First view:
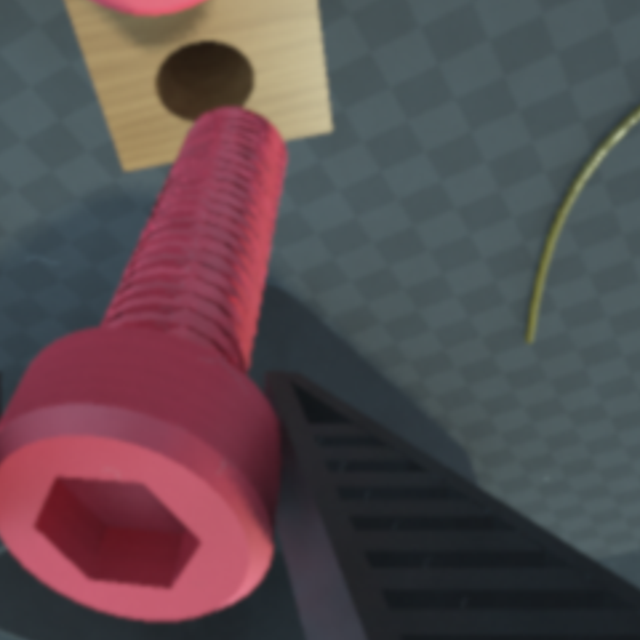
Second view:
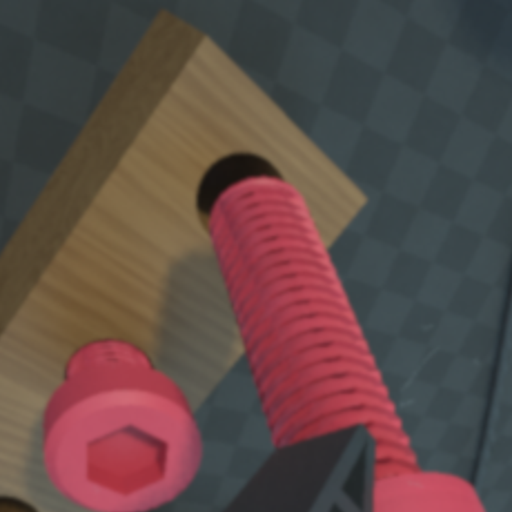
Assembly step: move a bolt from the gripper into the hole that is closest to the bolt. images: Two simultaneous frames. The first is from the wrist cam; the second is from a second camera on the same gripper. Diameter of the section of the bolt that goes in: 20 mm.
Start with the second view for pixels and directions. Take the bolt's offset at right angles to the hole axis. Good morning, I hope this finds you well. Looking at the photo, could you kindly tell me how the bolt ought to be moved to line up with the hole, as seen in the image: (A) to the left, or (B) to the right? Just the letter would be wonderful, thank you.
B
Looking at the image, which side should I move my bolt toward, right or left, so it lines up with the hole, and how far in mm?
Right, 2 mm
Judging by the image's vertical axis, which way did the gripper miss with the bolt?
Up
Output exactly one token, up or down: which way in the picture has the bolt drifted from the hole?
up
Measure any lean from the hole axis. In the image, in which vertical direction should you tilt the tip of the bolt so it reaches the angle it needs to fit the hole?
Down
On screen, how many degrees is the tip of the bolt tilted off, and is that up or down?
18°, up
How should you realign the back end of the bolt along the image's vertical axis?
Tilt it up
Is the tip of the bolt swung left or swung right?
It's swung right.
